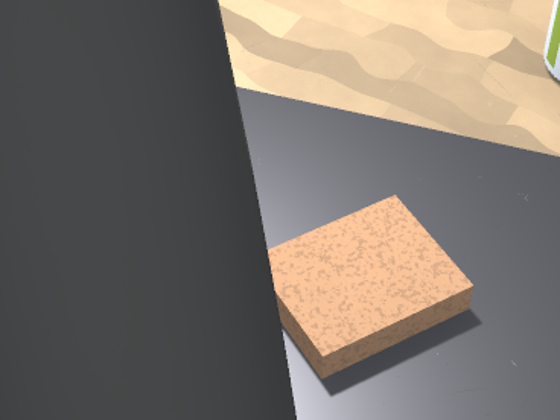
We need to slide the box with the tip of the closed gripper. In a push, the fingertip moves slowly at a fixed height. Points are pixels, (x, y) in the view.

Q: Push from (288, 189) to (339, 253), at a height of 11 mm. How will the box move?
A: It slides along with almost no turn.
